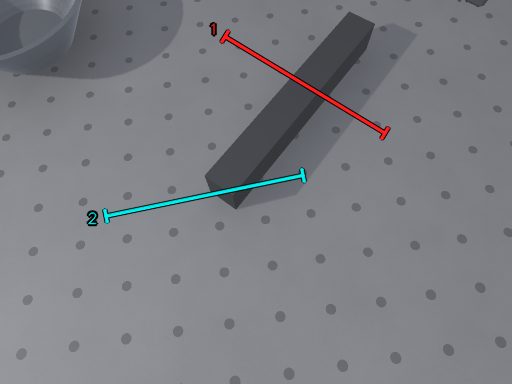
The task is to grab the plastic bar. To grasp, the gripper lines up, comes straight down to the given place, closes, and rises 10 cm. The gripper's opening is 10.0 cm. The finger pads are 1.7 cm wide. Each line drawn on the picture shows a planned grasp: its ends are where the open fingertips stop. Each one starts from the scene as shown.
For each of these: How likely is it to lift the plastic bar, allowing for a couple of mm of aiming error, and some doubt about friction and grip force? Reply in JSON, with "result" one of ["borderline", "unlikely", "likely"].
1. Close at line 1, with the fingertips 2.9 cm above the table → {"result": "unlikely"}
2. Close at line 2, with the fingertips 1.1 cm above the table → {"result": "unlikely"}
